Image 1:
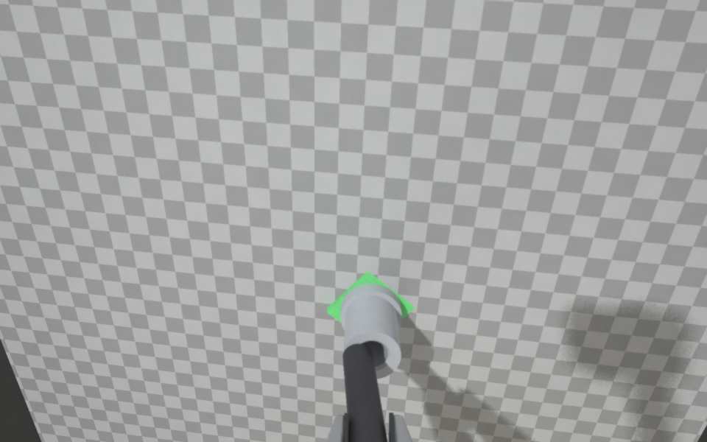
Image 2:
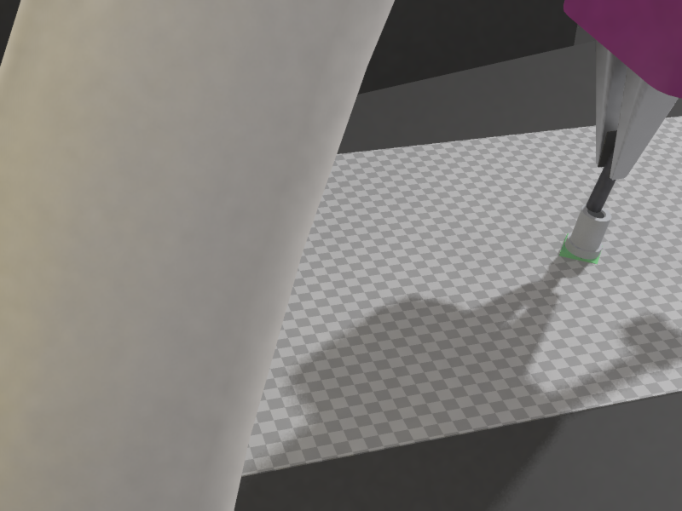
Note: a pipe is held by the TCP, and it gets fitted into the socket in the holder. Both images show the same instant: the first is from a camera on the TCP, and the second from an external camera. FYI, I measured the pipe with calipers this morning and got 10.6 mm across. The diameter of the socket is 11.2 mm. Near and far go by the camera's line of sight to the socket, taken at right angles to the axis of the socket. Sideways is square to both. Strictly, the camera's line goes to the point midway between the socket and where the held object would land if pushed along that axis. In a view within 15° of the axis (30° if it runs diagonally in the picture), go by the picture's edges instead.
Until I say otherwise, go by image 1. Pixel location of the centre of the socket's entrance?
x=372, y=356
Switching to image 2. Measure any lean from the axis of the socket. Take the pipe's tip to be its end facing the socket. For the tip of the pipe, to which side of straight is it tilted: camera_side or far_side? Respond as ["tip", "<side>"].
["tip", "far_side"]
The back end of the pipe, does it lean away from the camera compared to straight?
No
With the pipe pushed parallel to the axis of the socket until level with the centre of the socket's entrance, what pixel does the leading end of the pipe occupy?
x=593, y=208
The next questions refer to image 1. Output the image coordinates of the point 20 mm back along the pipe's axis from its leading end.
x=362, y=396
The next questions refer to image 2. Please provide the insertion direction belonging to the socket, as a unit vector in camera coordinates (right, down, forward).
[-0.18, 0.79, 0.59]
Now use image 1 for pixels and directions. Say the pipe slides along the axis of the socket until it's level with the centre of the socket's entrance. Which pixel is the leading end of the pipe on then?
x=357, y=355
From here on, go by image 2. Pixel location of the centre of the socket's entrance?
x=596, y=212
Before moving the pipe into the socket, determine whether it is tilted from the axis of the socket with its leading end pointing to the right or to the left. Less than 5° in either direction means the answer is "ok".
ok
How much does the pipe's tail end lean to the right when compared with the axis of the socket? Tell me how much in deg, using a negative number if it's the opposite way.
3
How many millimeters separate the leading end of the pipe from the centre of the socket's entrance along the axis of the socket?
0.6 mm
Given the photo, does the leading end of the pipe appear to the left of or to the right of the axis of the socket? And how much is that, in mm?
left, 3.1 mm
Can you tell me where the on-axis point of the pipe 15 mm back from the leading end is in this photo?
x=602, y=190
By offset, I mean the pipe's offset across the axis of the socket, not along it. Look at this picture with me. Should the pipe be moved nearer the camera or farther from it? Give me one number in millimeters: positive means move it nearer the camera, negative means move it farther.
+3.9 mm
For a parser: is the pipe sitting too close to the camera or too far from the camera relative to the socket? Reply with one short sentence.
It is too far from the camera.
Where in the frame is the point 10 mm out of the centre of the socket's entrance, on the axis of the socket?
x=601, y=200
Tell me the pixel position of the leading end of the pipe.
x=593, y=207
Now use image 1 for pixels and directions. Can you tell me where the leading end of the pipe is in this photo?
x=357, y=356
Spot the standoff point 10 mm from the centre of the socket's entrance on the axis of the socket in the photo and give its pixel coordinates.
x=372, y=374
